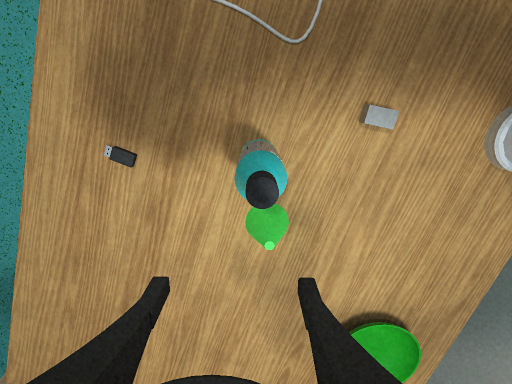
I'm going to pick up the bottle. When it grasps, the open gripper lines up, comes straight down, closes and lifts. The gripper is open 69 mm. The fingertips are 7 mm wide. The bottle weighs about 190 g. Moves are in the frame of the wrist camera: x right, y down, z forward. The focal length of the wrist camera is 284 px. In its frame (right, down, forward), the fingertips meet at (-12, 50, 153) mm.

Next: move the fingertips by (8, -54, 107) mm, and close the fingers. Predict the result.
It's held firmly, and lifts cleanly.

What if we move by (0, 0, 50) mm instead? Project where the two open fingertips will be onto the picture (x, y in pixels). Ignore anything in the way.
(191, 261) and (287, 262)

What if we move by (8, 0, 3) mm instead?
(186, 282) and (312, 283)
